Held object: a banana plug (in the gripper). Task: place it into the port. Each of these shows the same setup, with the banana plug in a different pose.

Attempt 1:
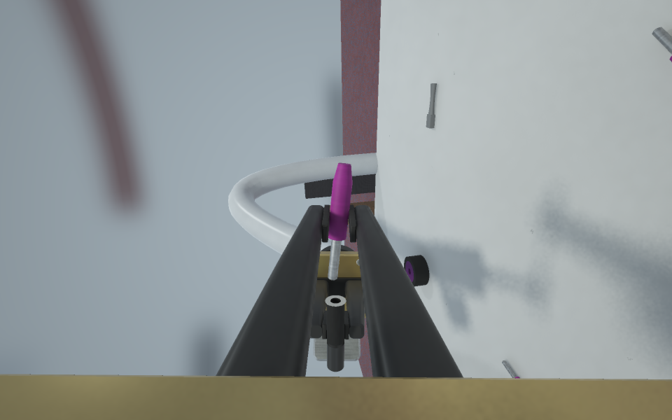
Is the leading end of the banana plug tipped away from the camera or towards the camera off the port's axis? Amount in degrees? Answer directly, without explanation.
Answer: 0°
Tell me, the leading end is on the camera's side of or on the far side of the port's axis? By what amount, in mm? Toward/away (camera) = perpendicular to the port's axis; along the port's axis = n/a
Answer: 0 mm
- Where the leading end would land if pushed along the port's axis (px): [332, 300]
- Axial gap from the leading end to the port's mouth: 10 mm

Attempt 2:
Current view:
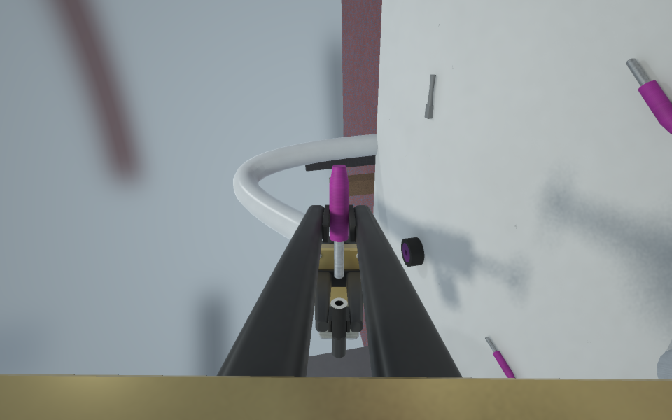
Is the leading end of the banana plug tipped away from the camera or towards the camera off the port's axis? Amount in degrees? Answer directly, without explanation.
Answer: 0°
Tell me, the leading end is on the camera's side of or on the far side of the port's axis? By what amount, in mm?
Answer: 20 mm to the camera's side
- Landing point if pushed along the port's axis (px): [338, 330]
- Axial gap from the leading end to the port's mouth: 28 mm
